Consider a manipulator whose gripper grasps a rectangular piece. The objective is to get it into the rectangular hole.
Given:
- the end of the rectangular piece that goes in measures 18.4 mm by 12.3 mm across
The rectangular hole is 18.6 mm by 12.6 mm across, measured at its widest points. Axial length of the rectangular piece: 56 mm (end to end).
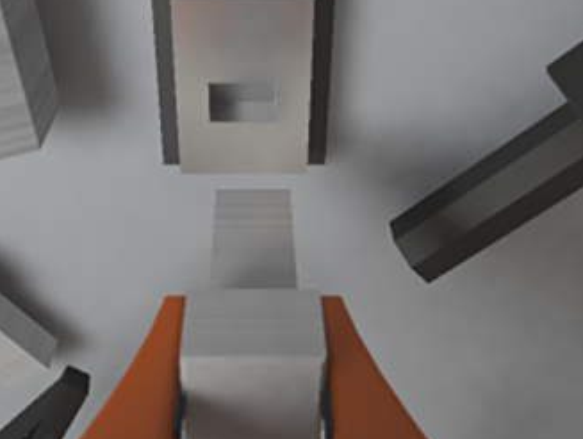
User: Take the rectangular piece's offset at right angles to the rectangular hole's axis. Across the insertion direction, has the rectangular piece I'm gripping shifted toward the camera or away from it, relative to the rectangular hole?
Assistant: It has shifted away from the camera.
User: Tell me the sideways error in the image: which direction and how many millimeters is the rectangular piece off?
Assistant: Right, 3.1 mm
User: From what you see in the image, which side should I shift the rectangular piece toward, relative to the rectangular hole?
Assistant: The left
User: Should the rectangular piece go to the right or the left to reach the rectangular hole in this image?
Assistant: The left
